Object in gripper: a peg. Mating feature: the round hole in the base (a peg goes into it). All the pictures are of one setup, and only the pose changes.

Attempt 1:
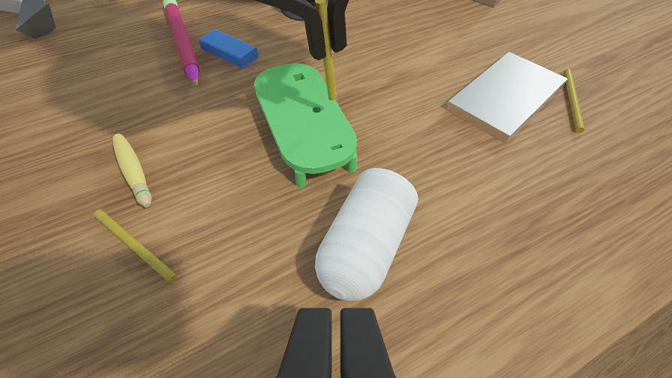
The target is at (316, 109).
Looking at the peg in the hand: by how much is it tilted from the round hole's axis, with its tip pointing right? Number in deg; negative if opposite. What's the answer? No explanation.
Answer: 5

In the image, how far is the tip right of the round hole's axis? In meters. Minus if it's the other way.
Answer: 0.0082
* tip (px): (332, 97)
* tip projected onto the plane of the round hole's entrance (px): (332, 115)

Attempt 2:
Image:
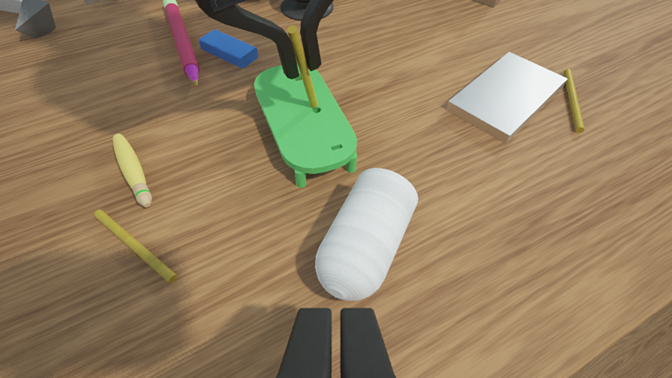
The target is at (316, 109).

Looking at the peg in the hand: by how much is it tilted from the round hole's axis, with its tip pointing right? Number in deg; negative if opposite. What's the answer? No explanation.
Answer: 8

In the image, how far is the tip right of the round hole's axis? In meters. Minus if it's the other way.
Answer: -0.0012
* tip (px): (313, 104)
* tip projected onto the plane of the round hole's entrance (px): (314, 105)

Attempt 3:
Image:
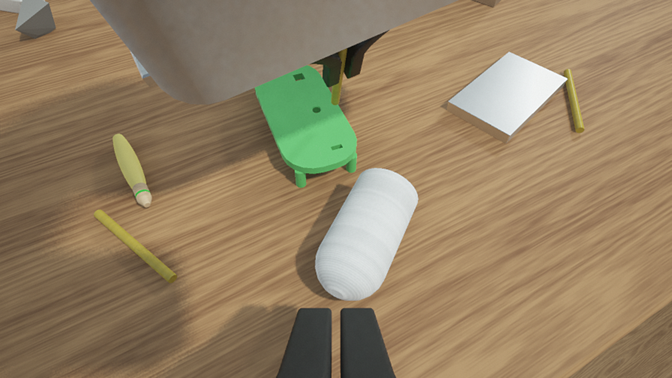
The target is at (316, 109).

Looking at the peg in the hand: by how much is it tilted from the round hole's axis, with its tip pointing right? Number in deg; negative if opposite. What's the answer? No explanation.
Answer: -2

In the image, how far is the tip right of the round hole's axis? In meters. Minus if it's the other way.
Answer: 0.0096
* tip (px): (335, 101)
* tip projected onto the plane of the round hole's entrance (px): (334, 114)

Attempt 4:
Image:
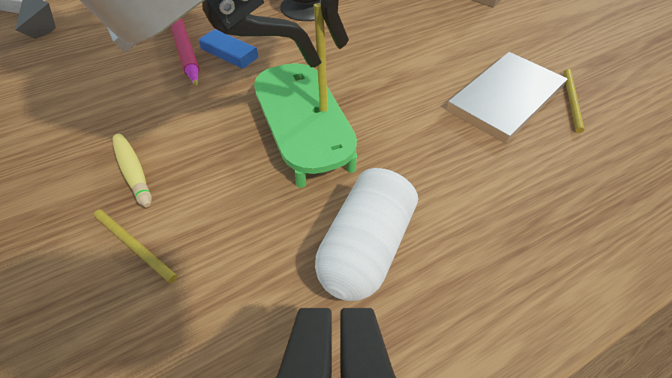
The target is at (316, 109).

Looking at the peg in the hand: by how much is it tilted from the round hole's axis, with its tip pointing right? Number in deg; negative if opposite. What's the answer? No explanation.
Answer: 1

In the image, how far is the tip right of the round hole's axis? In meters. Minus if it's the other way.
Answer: 0.0037
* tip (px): (323, 109)
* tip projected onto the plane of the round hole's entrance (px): (323, 109)

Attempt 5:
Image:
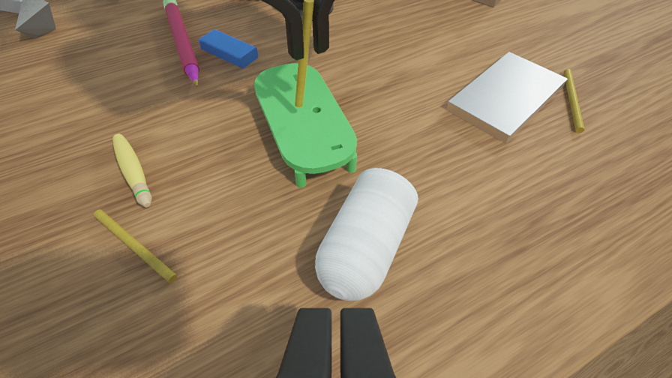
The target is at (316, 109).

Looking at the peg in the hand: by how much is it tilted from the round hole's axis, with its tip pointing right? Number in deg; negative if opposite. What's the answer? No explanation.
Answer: -8

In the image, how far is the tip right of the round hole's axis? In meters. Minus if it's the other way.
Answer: -0.0089
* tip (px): (298, 105)
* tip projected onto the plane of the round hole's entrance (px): (299, 115)

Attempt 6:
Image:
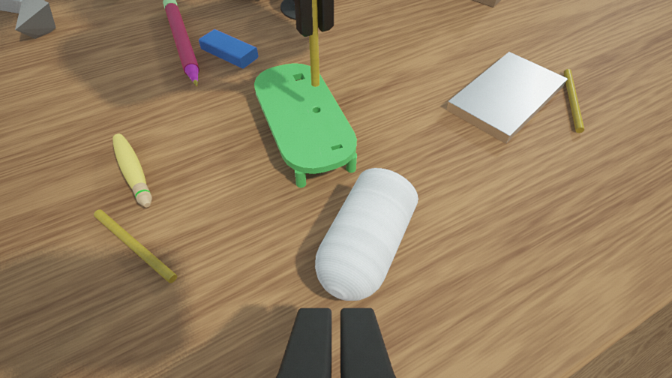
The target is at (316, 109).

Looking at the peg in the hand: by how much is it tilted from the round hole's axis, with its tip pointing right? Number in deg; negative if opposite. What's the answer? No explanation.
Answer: 0

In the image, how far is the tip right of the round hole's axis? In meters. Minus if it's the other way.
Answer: 0.0000
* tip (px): (315, 84)
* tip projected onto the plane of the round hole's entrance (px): (316, 109)

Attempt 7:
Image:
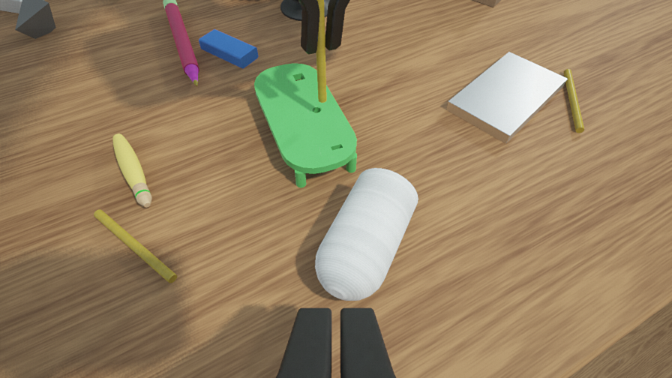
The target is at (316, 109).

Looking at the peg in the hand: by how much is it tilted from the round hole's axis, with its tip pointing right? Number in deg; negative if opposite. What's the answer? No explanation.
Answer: 0

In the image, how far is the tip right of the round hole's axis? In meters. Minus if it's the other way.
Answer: 0.0032
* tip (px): (322, 99)
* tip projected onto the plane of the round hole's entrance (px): (322, 115)

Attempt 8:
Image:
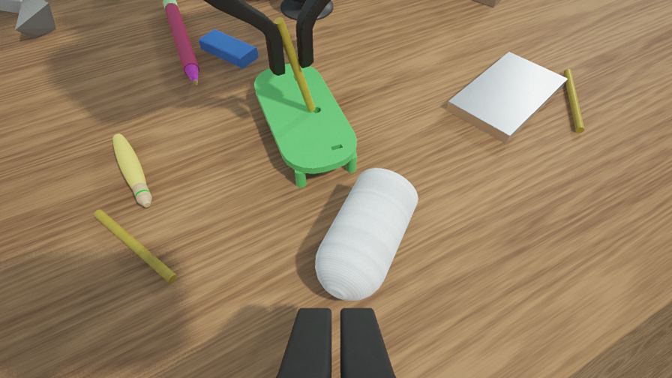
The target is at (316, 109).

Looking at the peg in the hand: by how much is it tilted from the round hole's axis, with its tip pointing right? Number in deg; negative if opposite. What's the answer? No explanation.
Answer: 12

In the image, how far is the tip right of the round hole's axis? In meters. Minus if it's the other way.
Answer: -0.0026
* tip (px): (311, 108)
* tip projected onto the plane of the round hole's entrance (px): (311, 111)
